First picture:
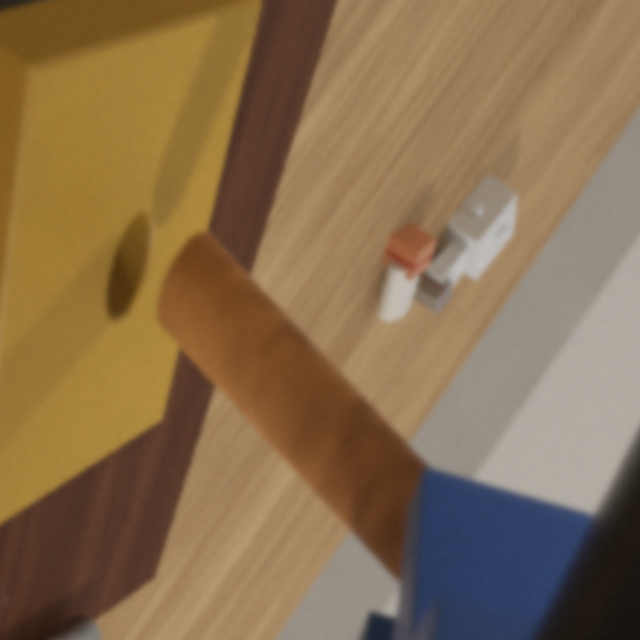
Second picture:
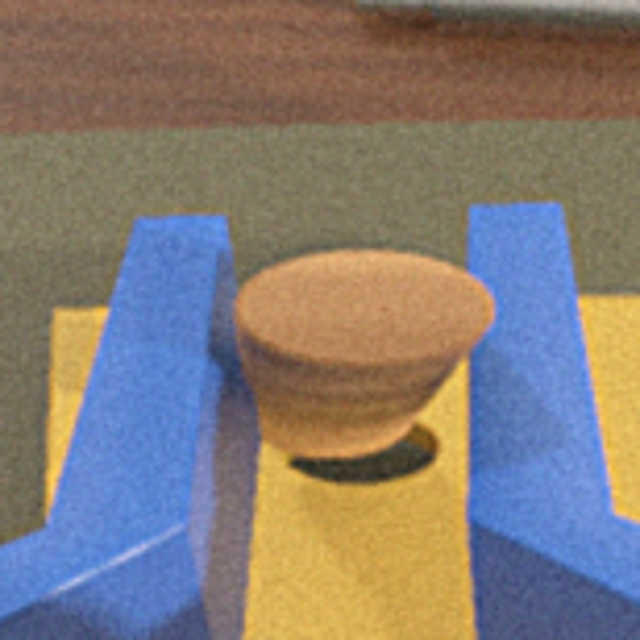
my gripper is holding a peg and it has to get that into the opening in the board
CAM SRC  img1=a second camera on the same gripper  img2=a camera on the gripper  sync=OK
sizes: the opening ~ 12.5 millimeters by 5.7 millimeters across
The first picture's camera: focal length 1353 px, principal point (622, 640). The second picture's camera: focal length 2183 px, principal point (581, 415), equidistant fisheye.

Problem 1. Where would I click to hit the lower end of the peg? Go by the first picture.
(183, 278)
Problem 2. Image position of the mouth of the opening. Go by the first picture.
(130, 267)
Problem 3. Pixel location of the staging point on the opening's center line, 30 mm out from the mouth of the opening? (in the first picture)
(390, 442)
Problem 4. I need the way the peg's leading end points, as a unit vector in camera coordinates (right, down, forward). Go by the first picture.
[-0.68, -0.72, 0.12]
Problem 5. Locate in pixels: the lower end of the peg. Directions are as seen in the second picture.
(329, 422)
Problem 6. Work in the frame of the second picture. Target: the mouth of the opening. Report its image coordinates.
(359, 448)
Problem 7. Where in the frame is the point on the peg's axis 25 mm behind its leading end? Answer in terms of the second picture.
(339, 390)
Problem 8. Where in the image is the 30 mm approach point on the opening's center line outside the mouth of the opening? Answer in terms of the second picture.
(330, 319)
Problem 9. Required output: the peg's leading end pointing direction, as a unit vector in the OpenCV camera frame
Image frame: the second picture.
[-0.14, 0.08, 0.99]
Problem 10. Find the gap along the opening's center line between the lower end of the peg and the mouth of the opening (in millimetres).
5
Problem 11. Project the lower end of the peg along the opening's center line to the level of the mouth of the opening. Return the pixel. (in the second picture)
(334, 441)
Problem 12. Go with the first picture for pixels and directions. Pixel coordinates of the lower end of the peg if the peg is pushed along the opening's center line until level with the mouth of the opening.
(138, 248)
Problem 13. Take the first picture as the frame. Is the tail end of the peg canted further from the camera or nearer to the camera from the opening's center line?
Nearer
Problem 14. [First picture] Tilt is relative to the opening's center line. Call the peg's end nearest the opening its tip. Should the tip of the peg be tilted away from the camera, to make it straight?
No
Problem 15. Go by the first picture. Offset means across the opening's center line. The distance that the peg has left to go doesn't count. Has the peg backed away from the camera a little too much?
No
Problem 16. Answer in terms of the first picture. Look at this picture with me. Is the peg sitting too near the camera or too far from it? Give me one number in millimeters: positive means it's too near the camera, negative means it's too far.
+1 mm
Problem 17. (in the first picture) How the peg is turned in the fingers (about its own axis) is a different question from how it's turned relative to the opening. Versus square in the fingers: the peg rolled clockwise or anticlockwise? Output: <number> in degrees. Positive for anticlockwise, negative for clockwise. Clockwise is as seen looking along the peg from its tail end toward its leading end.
-1
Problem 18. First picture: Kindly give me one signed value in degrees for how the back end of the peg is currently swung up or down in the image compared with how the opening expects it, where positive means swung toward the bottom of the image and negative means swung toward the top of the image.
+12°
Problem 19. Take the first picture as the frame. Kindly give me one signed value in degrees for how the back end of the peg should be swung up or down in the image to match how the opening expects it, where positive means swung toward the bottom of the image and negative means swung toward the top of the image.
-12°
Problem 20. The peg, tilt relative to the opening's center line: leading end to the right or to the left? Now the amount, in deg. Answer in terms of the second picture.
3° left
